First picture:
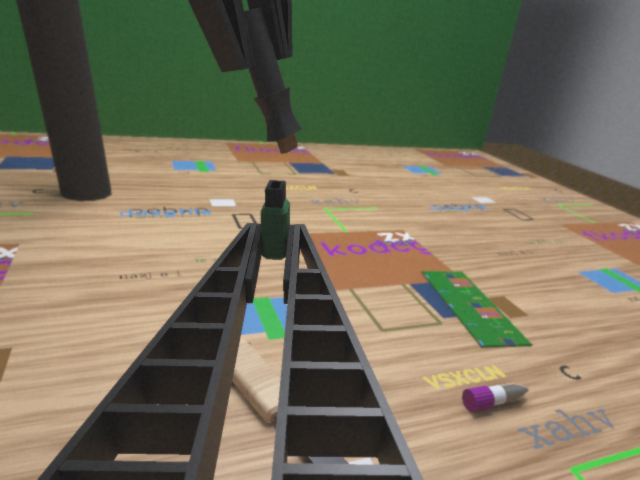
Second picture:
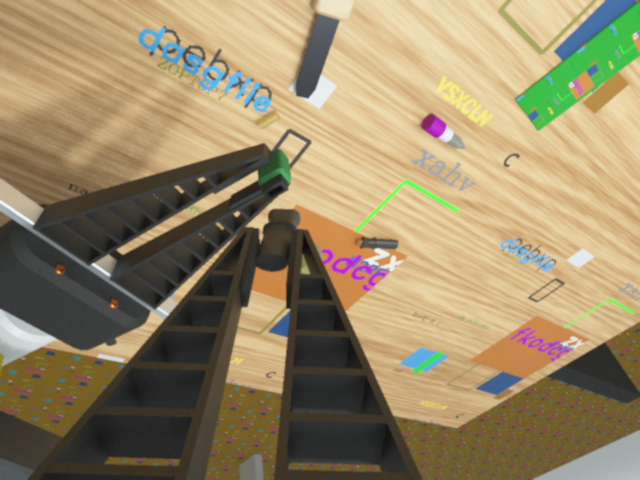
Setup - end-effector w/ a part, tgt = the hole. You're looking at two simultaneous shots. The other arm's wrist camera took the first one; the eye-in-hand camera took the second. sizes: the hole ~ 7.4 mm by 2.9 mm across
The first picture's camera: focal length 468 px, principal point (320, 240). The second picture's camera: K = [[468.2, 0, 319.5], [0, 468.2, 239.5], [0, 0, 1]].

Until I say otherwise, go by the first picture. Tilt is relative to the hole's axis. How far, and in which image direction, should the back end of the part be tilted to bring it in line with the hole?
18° to the right
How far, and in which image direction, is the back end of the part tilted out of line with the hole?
18° to the left
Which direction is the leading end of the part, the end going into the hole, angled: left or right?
right
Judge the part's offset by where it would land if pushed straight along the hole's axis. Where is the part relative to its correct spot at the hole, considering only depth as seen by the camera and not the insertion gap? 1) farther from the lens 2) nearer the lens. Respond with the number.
1
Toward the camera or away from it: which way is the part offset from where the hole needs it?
Away
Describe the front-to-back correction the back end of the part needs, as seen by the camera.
Leaning toward the camera
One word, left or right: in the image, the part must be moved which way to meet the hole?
left
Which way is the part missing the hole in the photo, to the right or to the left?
It's missing it to the right.
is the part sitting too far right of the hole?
yes
